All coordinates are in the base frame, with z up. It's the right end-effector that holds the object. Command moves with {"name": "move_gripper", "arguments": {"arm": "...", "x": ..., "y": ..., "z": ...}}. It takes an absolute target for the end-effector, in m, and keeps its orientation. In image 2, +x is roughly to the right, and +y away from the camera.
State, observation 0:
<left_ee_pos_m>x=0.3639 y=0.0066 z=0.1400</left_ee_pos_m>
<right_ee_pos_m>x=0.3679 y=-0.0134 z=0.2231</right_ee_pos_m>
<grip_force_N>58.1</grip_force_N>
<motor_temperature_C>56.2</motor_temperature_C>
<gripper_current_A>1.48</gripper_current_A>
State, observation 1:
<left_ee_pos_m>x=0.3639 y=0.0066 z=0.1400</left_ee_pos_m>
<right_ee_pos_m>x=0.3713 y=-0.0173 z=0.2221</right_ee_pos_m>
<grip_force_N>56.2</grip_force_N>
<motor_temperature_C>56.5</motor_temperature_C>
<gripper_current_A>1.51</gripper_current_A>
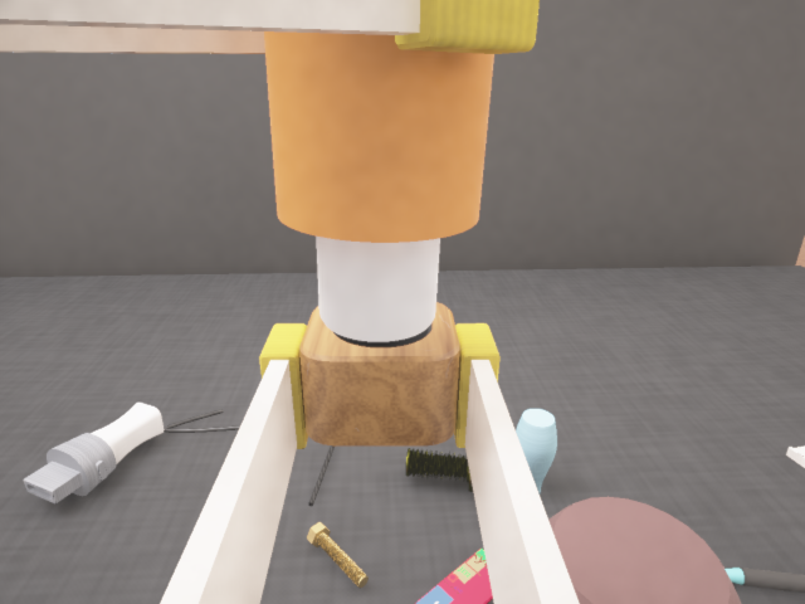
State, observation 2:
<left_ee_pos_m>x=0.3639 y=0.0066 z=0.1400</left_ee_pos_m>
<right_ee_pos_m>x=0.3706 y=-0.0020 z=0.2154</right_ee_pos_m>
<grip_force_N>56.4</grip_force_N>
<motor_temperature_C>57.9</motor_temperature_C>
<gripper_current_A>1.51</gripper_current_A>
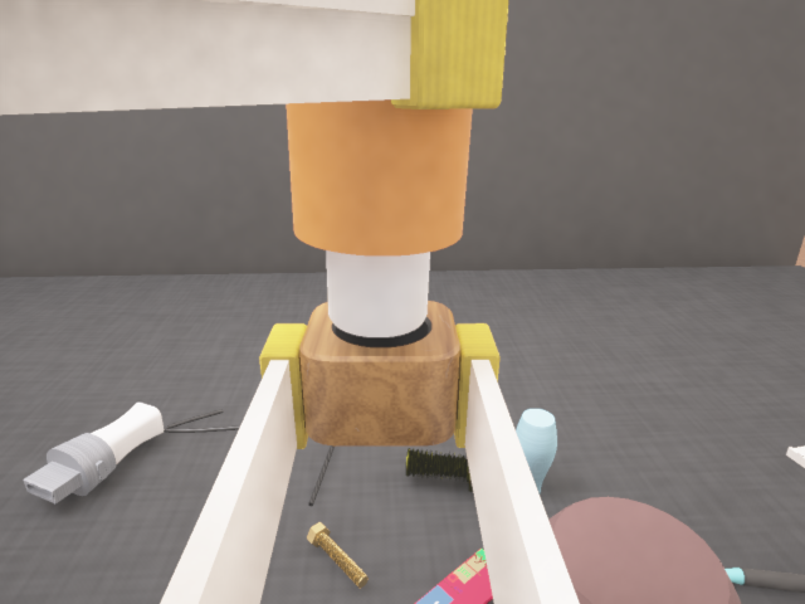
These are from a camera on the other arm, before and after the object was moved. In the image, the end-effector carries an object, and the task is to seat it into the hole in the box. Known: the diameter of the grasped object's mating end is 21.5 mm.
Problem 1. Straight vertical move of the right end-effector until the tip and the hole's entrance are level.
{"name": "move_gripper", "arguments": {"arm": "right", "x": 0.3706, "y": -0.0020, "z": 0.2103}}

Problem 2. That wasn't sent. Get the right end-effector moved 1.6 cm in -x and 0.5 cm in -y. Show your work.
Now at x=0.3706 y=-0.0020 z=0.2154
Move by x=-0.0160 y=-0.0050 z=0.0000
x: 0.3706 - 0.0160 = 0.3546
y: -0.0020 - 0.0050 = -0.0070
z: 0.2154 + 0.0000 = 0.2154
So: {"name": "move_gripper", "arguments": {"arm": "right", "x": 0.3546, "y": -0.0070, "z": 0.2154}}

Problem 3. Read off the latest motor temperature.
57.9 C
